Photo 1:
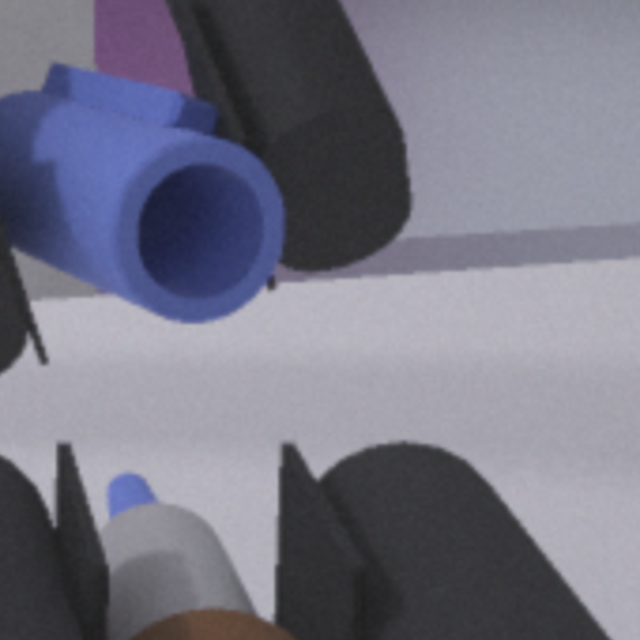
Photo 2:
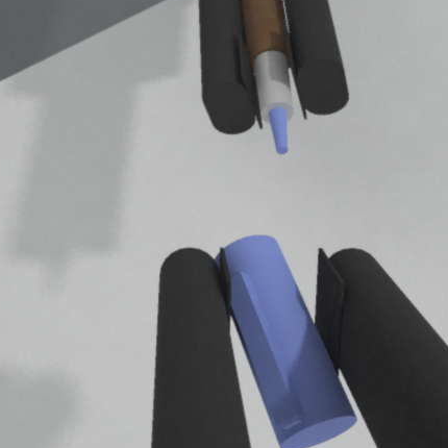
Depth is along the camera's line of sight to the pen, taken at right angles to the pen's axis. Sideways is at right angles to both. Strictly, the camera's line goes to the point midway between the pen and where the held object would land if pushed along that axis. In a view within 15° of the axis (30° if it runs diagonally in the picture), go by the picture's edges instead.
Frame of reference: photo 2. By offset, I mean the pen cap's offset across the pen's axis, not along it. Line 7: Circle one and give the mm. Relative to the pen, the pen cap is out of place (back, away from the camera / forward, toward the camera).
Forward, toward the camera, 6 mm
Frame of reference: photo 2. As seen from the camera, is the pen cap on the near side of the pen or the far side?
near
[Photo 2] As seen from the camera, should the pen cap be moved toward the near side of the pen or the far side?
far
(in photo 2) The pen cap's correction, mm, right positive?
9 mm
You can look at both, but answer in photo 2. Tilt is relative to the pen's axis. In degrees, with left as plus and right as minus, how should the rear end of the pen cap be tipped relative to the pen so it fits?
+15.9°
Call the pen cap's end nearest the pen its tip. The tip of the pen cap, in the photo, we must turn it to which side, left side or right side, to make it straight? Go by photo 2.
right
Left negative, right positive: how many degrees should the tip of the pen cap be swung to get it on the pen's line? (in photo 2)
15.9°
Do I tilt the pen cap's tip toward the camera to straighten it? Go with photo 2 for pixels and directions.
No.
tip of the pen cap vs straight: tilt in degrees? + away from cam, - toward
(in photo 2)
-3.1°
